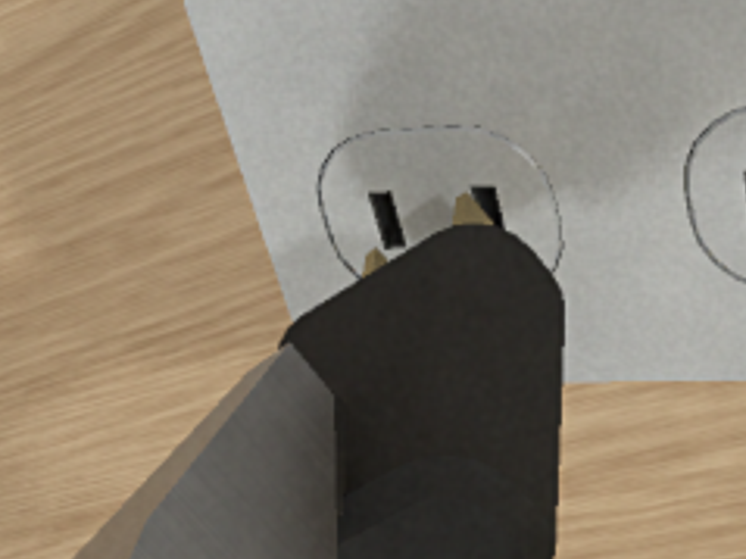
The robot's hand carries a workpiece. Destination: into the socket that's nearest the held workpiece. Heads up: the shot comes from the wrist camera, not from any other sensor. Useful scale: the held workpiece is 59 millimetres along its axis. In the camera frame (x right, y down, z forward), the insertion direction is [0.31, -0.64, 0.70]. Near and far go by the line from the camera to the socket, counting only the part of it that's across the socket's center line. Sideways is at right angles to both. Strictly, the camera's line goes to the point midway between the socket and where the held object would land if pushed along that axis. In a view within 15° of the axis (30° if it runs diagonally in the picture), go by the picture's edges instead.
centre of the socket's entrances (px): (438, 218)
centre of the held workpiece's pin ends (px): (432, 241)
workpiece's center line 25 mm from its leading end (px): (413, 368)
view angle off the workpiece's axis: 32°
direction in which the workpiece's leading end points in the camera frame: [0.09, -0.63, 0.77]
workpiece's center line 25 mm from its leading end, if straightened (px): (360, 372)
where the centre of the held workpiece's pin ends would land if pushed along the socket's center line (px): (445, 217)
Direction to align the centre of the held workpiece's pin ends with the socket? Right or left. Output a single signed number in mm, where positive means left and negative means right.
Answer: 0.7
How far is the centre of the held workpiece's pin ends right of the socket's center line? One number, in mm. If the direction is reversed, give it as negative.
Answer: 0.7
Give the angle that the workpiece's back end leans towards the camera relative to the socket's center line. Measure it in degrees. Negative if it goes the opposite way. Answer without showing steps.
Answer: 8
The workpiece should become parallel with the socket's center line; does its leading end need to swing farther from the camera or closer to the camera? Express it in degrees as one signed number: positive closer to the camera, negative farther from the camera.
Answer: 8
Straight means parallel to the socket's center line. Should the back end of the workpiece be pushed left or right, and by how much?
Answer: Left, 10°
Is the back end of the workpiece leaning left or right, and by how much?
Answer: Right, 10°
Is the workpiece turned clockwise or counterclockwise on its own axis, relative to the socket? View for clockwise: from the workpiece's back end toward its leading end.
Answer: counterclockwise
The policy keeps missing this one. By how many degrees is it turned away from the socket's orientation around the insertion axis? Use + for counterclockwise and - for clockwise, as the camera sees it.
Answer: 23°
